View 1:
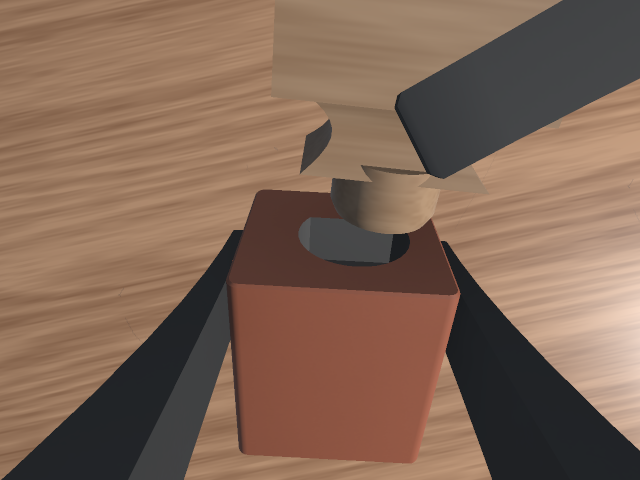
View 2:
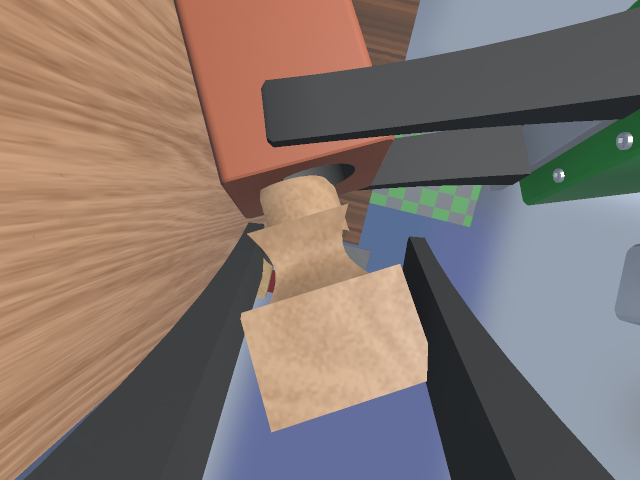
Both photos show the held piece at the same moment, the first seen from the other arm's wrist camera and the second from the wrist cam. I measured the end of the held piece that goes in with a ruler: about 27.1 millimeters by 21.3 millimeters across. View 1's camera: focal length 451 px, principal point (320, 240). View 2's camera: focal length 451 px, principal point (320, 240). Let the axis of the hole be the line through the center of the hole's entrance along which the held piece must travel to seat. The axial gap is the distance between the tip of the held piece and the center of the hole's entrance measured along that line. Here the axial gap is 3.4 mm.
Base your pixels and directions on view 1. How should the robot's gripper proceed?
Swing the held piece's tail end 3° to the left, pivoting on its tip. Move the held piece 5.9 mm to the left and 8.9 mm toward the viewer. Then slide it straight in.
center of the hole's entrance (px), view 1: (354, 235)
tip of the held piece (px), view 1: (380, 209)
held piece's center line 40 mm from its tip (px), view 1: (412, 46)
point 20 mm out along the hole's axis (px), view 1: (361, 159)
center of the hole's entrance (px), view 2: (311, 181)
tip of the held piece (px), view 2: (287, 193)
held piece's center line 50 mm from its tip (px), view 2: (340, 365)
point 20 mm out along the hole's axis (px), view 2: (329, 244)
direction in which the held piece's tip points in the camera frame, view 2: [-0.30, -0.94, 0.19]
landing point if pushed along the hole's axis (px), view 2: (284, 182)
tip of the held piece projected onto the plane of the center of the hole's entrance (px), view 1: (378, 220)

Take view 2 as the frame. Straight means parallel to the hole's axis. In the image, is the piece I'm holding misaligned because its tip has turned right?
No

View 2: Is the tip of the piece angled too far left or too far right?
Too far left
